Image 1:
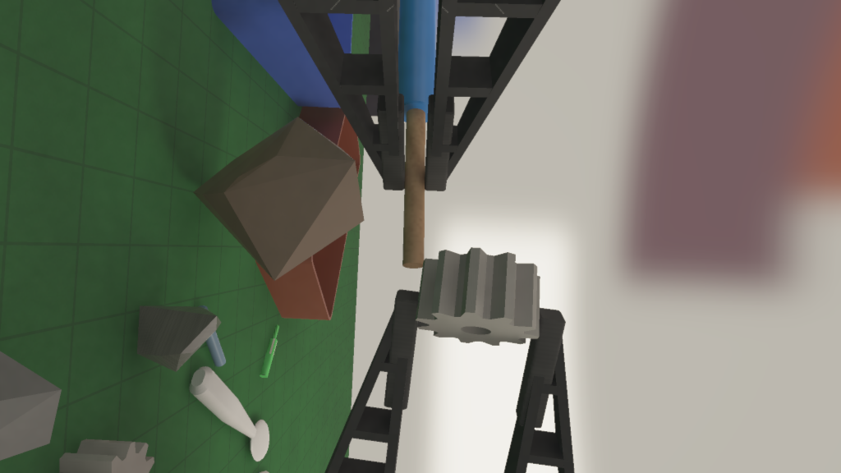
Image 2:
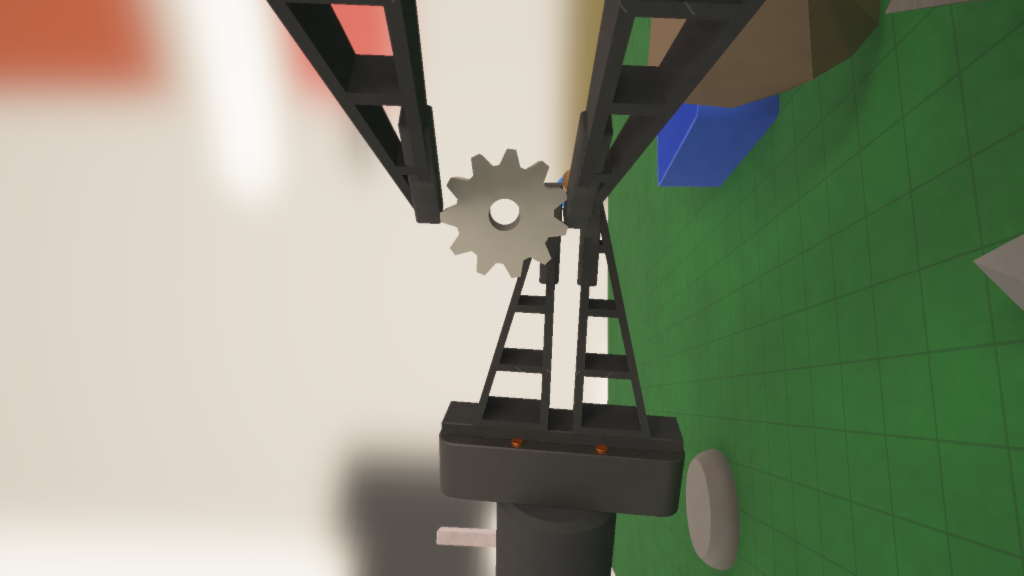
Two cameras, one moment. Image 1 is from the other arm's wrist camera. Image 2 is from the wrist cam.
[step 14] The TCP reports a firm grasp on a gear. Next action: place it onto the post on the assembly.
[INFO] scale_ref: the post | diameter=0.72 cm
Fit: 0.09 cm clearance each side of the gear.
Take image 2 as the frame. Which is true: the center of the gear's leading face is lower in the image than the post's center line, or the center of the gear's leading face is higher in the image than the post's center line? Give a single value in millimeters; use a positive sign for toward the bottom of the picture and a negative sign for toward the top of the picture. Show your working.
Leading end at (504, 210), post at (573, 180)
Gap along the axis ≈ 4.4 mm
Pushed straight on, it lands at (506, 210)
Its miss has a component of 29.6 px toward the bottom of the picture
Scale that way ≈ 3.2 px/mm
Offset = 29.6 / 3.2 = 9.2 mm
=> 9.2
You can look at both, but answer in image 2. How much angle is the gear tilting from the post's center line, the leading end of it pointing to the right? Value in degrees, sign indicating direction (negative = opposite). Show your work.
Leading end at (504, 210)
10 mm back along its center line: (504, 212)
If it were straight, that would be at (500, 209)
The difference has a component of 3.9 px to the right
At about 3.38 px/mm, that's 3.9 / 3.38 = 1.2 mm
Its tail end leans asin(1.2 / 10) = 7° that way, so its leading end points to the left
=> -7
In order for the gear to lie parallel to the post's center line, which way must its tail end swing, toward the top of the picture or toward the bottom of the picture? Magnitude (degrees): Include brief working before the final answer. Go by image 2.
Leading end at (504, 210)
10 mm back along its center line: (504, 212)
If it were straight, that would be at (500, 209)
The difference has a component of 3.4 px toward the bottom of the picture
At about 3.43 px/mm, that's 3.4 / 3.43 = 1.0 mm
Its tail end leans asin(1.0 / 10) = 6° that way, so its leading end points toward the top of the picture
=> up, 6 degrees
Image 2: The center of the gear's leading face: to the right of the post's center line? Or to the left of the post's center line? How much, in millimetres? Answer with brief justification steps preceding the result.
Leading end at (504, 210), post at (573, 180)
Gap along the axis ≈ 4.4 mm
Pushed straight on, it lands at (506, 210)
Its miss has a component of 67.0 px to the left
Scale that way ≈ 3.16 px/mm
Offset = 67.0 / 3.16 = 21.2 mm
=> left, 21.2 mm
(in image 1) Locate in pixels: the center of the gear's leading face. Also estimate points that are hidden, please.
(480, 271)
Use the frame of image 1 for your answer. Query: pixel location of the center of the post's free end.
(413, 265)
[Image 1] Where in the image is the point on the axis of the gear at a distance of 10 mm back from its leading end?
(477, 302)
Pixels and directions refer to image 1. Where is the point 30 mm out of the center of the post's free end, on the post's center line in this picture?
(411, 358)
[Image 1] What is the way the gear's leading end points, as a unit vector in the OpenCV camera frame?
[0.13, -0.90, 0.42]
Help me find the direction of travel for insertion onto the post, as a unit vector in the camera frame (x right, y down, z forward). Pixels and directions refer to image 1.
[0.01, -0.94, 0.33]
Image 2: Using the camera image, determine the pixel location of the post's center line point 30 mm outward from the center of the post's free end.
(574, 171)
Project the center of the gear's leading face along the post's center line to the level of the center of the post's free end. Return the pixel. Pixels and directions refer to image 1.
(479, 257)
